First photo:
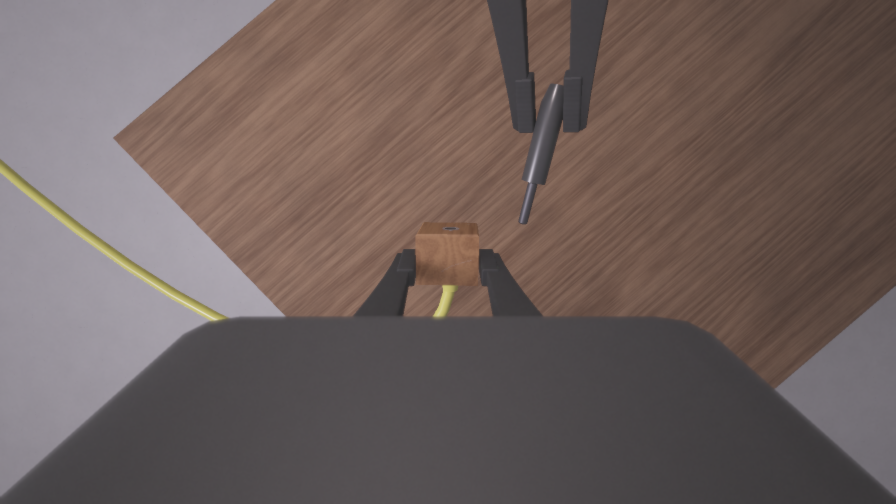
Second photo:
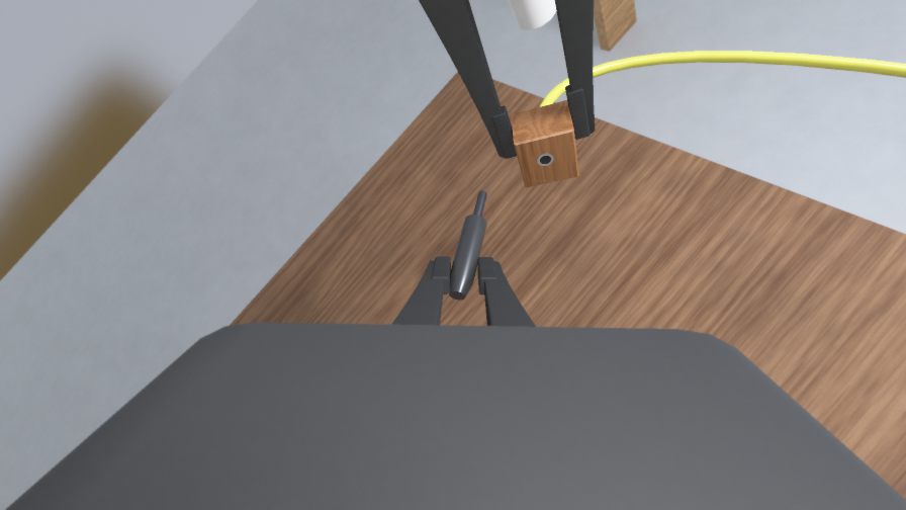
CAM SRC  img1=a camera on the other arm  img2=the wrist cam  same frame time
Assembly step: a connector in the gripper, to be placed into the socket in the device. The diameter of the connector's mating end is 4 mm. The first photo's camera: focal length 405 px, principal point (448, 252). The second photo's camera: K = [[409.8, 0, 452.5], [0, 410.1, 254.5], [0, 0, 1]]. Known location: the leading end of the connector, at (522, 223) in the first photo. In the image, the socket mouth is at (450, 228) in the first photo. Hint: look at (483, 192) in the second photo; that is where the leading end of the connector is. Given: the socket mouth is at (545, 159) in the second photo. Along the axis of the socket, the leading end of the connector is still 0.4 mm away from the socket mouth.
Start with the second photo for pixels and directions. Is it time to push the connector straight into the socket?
No. Tilt the connector's rear end 11.3° right, pivoting on its tip. Move the connector 28.2 mm right and 14.9 mm to the near side. Then guide it straight in.
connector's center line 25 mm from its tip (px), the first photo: (537, 165)
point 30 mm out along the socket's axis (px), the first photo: (451, 151)
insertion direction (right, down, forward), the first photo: [-0.01, 0.97, 0.25]
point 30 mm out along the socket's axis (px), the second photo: (553, 213)
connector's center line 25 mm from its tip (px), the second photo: (472, 234)
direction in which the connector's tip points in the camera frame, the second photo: [0.22, -0.80, 0.56]
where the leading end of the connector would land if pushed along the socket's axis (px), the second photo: (483, 192)
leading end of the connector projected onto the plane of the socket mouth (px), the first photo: (522, 224)
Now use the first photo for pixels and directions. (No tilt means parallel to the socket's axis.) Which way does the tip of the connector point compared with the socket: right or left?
Left
